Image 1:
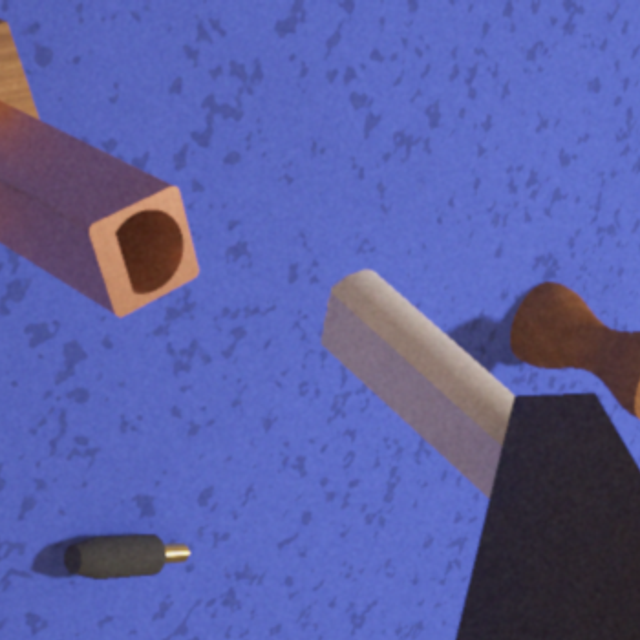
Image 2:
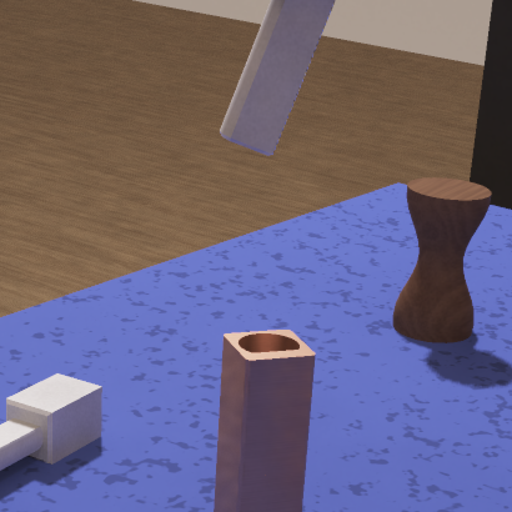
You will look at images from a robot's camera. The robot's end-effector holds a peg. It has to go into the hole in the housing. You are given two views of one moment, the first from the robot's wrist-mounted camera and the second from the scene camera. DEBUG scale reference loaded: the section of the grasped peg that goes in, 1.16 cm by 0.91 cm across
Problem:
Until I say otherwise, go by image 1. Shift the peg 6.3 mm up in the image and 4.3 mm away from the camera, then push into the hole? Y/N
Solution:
No. That move goes the wrong way. Swing the peg's tail end 13° up in the image and 15° toward the camera, pivoting on its leading end. Twist it 2° counterclockwise, as seen from its tail end. Shift the peg 6.3 mm down in the image and 4.3 mm away from the camera. Then slide it straight in.
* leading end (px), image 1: (340, 304)
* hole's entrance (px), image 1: (147, 252)
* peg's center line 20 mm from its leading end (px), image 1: (453, 405)
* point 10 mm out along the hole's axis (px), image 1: (187, 274)
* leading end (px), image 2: (245, 145)
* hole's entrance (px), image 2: (269, 344)
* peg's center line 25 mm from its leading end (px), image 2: (293, 25)
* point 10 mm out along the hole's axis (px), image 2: (272, 300)
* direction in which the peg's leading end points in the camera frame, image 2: [-0.39, 0.88, 0.26]
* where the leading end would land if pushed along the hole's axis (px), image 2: (233, 343)
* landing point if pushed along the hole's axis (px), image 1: (145, 202)

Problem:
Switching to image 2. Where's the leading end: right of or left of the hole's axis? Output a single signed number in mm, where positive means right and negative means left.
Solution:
-7.6

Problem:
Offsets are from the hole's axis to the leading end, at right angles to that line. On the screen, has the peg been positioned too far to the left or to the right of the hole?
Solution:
It has been positioned too far to the left.

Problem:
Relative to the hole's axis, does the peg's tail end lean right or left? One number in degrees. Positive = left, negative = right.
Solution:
-18

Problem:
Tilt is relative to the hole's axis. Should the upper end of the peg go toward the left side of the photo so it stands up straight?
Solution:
Yes
